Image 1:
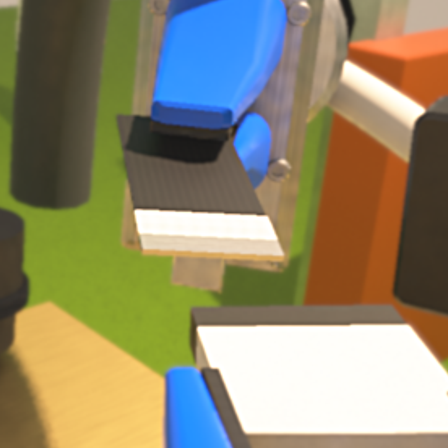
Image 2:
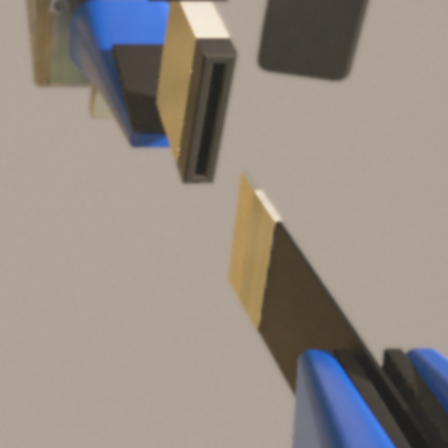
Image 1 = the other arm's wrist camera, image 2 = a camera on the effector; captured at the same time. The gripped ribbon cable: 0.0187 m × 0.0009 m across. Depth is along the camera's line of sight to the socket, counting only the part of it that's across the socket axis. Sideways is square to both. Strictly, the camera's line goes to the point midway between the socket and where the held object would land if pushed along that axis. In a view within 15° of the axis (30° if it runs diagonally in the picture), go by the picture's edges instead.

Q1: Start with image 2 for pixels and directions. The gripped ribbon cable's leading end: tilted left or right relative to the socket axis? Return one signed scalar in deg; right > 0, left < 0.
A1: -8

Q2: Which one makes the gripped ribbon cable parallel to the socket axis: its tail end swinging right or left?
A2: Left

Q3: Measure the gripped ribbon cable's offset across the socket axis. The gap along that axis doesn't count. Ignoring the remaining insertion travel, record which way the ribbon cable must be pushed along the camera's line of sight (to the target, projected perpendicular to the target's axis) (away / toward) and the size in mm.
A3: Toward, 5 mm

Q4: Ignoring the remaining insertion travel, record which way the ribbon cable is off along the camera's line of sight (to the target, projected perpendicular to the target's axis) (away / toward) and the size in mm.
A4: Away, 5 mm
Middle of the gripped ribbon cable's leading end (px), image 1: [212, 255]
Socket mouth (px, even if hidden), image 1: [288, 322]
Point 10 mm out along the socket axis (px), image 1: [266, 283]
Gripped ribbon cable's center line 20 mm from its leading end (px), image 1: [189, 182]
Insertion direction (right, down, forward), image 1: [-0.04, 0.33, -0.94]
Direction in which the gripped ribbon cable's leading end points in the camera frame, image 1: [-0.04, 0.46, -0.89]
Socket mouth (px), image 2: [209, 123]
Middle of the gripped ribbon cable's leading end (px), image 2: [237, 227]
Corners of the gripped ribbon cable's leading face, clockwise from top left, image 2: [241, 171], [247, 170], [234, 278], [227, 279]
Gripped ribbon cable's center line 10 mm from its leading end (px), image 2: [269, 279]
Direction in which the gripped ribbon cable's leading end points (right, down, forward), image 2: [-0.18, -0.55, 0.81]
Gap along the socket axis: 17 mm
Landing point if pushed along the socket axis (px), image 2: [209, 153]
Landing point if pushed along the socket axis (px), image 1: [241, 317]

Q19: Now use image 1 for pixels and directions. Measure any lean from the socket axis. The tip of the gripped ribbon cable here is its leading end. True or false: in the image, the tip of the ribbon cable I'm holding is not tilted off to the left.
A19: False

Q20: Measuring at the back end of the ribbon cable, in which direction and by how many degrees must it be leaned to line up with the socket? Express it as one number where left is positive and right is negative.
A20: +4°
